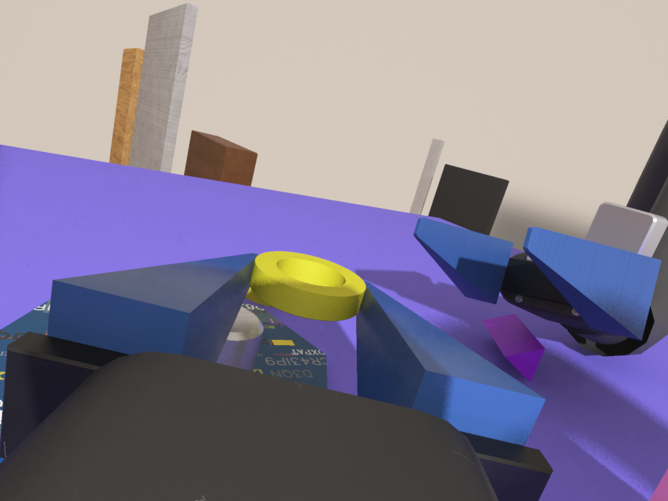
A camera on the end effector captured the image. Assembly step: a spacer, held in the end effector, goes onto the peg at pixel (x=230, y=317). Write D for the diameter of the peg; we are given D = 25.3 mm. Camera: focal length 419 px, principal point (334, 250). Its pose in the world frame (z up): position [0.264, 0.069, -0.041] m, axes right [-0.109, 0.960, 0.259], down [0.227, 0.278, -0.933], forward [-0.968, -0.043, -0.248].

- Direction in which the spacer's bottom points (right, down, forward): [-0.26, 0.93, 0.25]
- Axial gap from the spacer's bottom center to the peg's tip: 12 mm
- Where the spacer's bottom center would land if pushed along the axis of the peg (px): (297, 322)
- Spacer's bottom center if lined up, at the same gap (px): (236, 286)

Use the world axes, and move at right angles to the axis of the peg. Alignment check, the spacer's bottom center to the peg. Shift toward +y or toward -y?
-y

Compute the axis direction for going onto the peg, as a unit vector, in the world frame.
[0.00, 0.00, -1.00]

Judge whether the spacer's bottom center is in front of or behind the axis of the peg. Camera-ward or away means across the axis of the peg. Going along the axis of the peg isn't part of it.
Behind

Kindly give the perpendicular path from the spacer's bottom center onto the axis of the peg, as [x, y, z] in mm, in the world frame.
[11.7, -23.1, 0.0]

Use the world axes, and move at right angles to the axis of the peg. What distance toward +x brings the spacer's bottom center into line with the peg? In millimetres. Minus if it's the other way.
12
